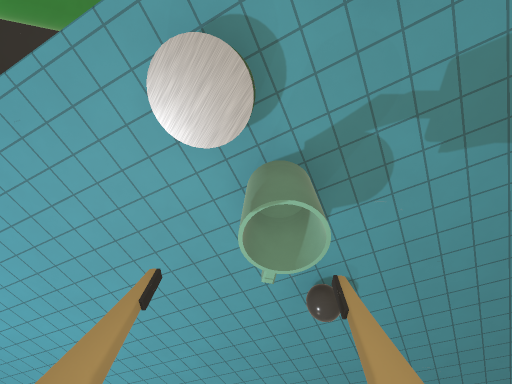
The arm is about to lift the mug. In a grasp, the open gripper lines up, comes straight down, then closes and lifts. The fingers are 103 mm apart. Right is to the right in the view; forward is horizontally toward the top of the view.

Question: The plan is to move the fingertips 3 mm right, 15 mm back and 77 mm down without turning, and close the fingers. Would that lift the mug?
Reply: No.

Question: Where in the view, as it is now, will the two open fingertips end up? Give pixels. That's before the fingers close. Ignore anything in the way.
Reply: (200, 222) and (311, 225)

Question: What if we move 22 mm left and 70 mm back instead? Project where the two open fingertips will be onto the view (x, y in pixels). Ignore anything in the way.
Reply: (149, 340) and (287, 346)

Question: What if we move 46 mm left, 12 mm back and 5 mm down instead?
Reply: (99, 278) and (255, 284)

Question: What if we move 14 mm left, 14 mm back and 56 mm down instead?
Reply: (174, 234) and (295, 238)

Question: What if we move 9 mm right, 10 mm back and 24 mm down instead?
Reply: (189, 258) and (334, 263)

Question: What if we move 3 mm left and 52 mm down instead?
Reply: (183, 223) and (311, 227)

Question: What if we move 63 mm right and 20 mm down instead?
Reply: (265, 253) and (422, 259)
